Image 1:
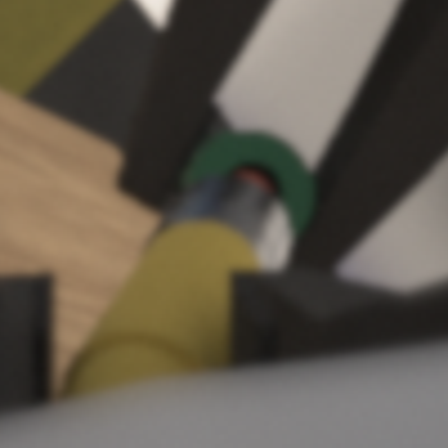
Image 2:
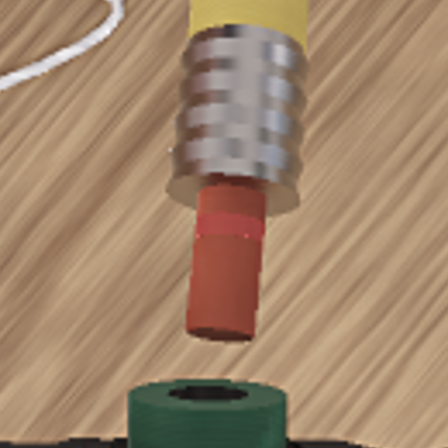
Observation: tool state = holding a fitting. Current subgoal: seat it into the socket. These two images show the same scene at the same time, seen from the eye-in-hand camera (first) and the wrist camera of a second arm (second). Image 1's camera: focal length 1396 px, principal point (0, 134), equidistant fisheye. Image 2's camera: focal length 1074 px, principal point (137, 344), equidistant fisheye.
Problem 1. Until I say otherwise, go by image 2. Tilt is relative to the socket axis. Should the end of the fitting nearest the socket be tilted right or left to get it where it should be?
right
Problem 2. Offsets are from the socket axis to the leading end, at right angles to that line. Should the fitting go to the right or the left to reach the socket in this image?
The left
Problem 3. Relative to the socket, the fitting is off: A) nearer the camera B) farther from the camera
B
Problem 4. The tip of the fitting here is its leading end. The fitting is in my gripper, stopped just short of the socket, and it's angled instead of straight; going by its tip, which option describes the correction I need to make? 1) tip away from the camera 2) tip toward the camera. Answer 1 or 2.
1
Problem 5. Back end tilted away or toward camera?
away
